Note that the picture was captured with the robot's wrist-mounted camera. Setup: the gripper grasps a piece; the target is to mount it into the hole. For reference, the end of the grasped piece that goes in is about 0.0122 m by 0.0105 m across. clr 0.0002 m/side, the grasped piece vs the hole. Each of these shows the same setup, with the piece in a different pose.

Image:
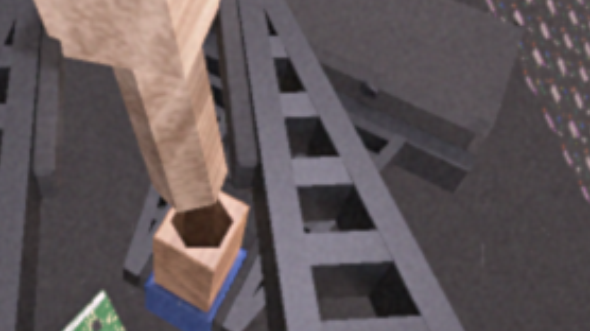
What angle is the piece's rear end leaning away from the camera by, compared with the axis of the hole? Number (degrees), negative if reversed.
5
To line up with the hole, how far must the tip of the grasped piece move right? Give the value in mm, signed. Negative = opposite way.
2.7
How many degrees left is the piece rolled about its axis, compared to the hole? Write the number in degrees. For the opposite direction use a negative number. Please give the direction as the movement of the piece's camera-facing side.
-10
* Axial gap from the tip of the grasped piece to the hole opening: 28.8 mm

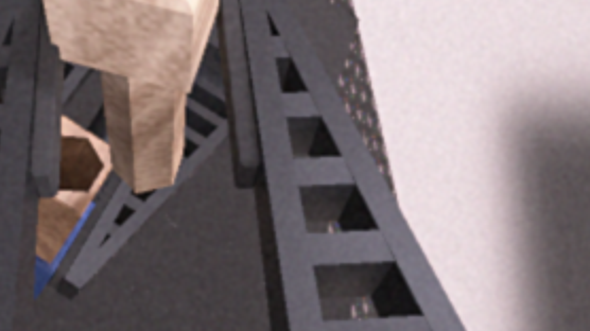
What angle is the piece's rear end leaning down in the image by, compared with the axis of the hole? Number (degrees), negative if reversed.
0
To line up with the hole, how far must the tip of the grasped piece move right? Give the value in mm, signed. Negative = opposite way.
-9.8
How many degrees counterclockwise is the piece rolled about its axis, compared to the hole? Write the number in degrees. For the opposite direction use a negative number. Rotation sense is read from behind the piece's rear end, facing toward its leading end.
9
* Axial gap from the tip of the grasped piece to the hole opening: 15.1 mm

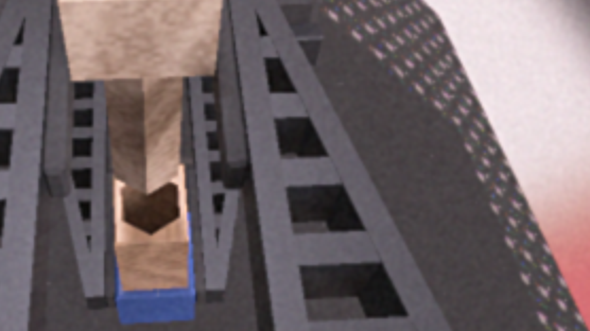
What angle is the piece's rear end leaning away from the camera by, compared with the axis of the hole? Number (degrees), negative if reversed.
0
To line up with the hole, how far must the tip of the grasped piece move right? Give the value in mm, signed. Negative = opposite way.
0.2
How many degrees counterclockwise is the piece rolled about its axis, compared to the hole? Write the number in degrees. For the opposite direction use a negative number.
0
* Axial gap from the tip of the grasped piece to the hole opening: 17.1 mm

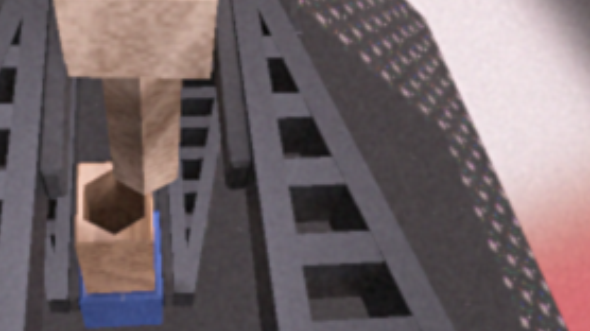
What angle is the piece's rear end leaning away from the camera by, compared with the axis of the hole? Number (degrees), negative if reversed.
0
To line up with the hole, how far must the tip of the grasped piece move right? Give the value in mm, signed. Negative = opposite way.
-5.9
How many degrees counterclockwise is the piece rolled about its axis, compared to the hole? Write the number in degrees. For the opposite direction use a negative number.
-4
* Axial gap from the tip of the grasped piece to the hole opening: 10.2 mm

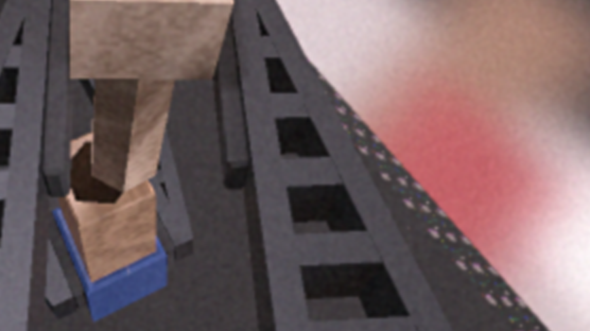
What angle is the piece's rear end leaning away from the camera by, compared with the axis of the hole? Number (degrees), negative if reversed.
-1
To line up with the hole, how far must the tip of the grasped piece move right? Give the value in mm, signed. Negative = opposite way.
-4.1
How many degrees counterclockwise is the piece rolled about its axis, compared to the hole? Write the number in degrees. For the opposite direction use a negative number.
-23
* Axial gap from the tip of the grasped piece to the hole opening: 0.7 mm
